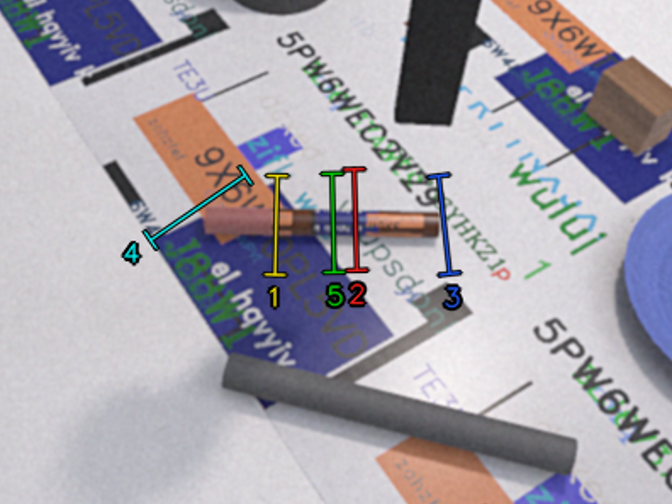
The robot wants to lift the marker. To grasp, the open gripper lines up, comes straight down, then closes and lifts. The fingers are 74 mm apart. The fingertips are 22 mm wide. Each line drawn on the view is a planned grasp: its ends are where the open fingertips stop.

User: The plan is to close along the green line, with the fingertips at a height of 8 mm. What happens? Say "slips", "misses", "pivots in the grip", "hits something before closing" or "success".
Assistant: success
